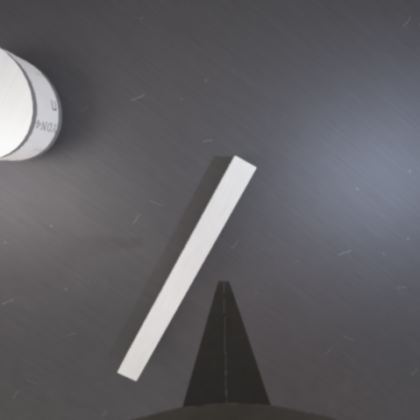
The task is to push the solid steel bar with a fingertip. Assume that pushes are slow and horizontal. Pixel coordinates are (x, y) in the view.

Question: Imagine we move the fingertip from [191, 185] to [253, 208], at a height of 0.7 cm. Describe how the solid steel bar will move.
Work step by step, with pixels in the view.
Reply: In the view, it goes mostly right.
The center of mass is at [183, 272].
The push's line passes above the center of mass.
Pushing right, above the center of mass, turns it clockwise.
Answer: It slides, and turns clockwise by about 20° (seen from above).
